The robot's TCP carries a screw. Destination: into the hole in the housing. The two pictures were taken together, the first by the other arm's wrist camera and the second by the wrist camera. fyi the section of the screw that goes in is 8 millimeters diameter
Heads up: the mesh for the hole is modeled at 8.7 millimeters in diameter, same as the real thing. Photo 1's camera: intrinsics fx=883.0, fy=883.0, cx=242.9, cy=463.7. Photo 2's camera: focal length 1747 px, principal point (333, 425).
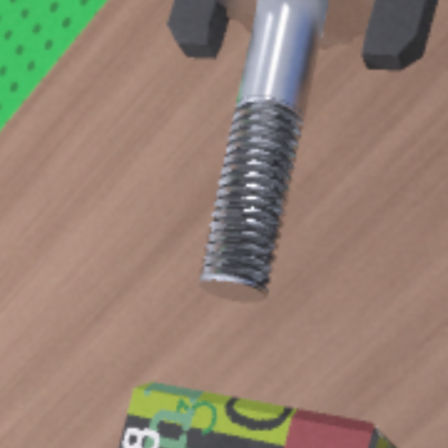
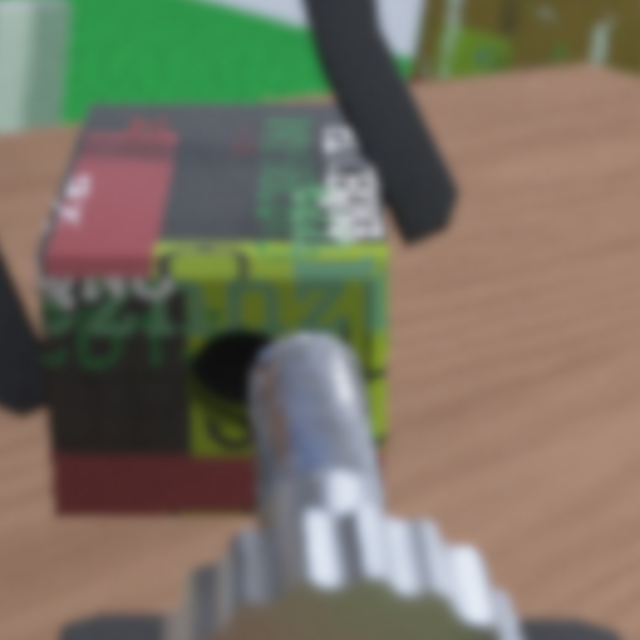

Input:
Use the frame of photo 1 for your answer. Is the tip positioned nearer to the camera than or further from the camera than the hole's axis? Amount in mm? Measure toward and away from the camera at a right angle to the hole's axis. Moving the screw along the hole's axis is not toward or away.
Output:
3.1 mm nearer
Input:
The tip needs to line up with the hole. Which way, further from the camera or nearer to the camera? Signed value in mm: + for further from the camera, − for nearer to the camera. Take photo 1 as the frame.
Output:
3.1
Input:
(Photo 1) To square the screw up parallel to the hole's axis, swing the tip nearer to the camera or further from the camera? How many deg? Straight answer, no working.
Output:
1 deg further
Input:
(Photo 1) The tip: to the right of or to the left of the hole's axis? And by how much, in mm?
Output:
6.6 mm left
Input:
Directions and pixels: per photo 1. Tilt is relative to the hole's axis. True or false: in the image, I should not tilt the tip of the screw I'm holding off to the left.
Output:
False
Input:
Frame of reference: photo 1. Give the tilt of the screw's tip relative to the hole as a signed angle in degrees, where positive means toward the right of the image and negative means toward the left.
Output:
+2°
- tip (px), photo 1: (232, 291)
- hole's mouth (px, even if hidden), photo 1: (264, 415)
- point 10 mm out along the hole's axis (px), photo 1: (285, 328)
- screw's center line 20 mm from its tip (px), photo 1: (269, 117)
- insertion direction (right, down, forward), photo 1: [-0.24, 0.97, -0.08]
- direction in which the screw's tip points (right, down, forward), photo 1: [-0.20, 0.98, -0.09]
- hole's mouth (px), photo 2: (242, 379)
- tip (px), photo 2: (307, 382)
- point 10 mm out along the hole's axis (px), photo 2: (238, 439)
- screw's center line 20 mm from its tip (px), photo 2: (323, 527)
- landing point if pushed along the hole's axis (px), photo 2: (306, 315)
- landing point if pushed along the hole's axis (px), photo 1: (205, 396)
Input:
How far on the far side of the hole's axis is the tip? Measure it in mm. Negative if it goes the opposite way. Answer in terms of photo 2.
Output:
-5.5
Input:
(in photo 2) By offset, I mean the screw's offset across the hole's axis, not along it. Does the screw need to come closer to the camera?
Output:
No.
